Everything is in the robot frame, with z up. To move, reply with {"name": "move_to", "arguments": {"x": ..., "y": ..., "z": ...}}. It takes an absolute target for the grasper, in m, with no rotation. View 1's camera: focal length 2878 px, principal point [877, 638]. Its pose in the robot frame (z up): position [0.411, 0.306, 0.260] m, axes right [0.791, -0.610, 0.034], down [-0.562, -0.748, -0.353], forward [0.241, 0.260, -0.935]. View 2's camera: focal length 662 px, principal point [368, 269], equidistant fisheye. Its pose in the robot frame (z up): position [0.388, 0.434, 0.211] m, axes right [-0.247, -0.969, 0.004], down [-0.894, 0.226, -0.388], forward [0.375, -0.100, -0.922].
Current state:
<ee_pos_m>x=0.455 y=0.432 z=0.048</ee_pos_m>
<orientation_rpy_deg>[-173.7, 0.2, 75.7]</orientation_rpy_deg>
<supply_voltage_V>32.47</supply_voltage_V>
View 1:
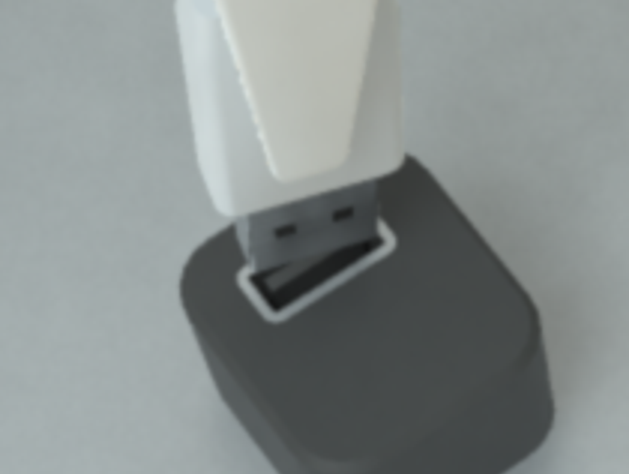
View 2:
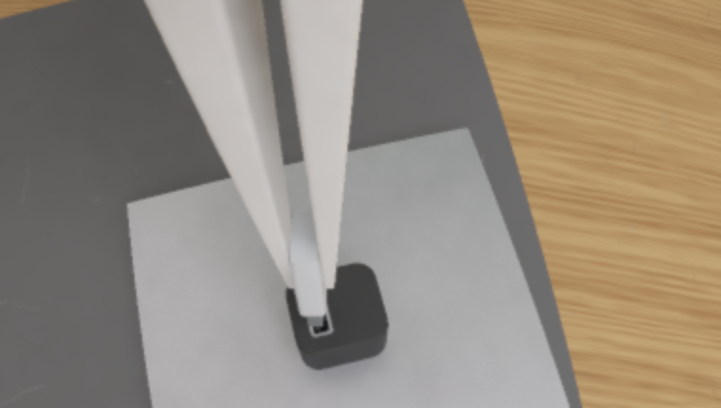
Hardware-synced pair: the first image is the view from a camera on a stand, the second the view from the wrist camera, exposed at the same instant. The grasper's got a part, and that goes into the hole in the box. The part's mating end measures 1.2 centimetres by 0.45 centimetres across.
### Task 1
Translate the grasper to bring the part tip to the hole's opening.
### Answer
{"name": "move_to", "arguments": {"x": 0.455, "y": 0.432, "z": 0.043}}
